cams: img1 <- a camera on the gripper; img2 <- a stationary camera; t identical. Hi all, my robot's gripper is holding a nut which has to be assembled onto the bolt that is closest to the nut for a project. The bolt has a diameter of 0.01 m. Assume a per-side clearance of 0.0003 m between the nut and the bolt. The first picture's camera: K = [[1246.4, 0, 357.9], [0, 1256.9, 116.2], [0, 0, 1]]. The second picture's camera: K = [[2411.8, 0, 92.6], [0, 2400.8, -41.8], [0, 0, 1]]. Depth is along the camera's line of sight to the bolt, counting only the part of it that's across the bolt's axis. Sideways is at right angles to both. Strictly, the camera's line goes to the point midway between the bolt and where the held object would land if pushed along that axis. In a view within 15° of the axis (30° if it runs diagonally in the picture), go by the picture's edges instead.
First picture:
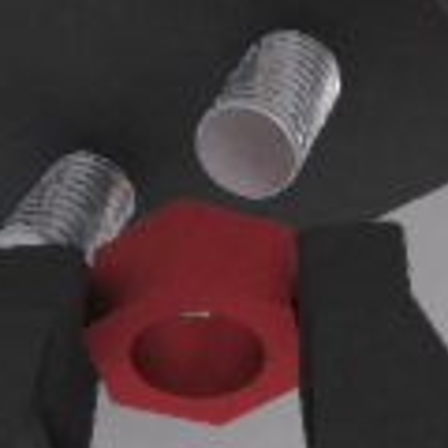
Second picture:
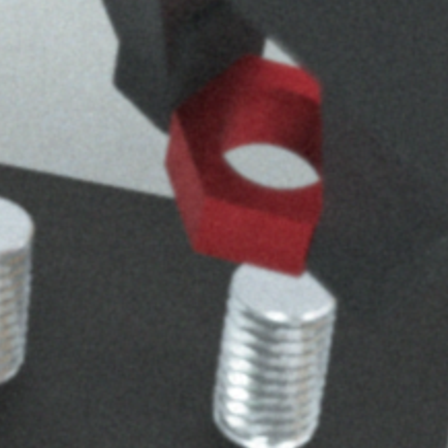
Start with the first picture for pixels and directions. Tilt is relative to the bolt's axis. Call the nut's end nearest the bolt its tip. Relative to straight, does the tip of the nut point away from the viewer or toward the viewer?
toward

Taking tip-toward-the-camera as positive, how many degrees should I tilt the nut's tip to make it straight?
-4.2 degrees

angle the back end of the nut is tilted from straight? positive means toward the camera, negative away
-4.2°

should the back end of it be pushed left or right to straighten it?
left

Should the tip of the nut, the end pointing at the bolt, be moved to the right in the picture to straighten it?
Yes

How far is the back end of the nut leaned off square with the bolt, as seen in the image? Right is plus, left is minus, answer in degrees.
19.9°

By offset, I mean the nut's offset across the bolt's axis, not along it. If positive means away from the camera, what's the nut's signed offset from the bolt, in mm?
+4.1 mm

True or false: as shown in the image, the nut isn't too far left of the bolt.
True
